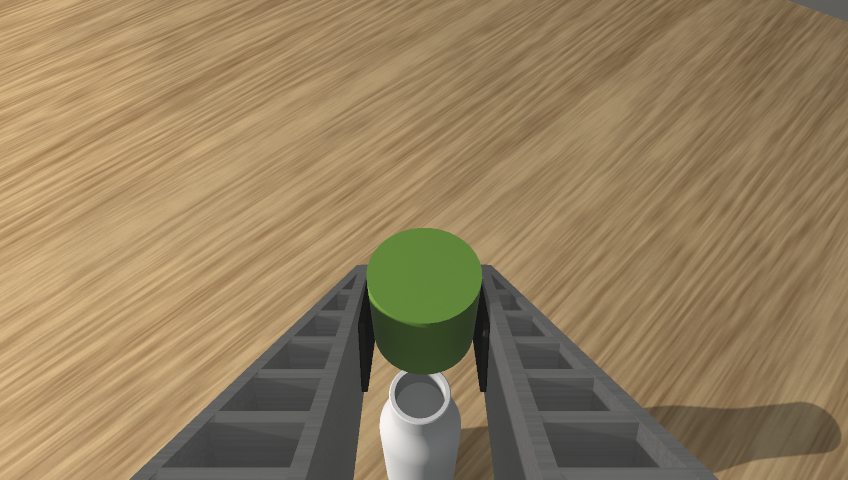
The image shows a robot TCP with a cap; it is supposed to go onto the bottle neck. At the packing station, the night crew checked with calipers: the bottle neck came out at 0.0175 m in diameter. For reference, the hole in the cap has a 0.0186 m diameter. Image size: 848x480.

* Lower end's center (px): (423,328)
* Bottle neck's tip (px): (420,393)
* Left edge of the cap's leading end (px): (374,328)
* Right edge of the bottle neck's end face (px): (451,393)
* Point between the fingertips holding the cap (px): (423,295)
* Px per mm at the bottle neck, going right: 3.6
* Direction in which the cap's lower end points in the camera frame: [0.00, 0.61, 0.79]
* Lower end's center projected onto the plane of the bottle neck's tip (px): (423,397)
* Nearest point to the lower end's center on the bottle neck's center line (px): (419,323)
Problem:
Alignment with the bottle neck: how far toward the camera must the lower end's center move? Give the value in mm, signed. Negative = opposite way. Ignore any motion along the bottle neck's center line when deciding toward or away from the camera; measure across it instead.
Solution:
-1
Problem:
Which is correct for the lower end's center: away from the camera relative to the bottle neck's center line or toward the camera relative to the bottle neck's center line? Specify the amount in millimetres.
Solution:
Toward, 1 mm
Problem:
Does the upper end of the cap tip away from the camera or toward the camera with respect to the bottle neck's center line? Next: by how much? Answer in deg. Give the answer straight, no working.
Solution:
0°
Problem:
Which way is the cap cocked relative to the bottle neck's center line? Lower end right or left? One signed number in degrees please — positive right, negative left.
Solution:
0
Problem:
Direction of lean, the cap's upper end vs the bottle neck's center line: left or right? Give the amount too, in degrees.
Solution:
0°
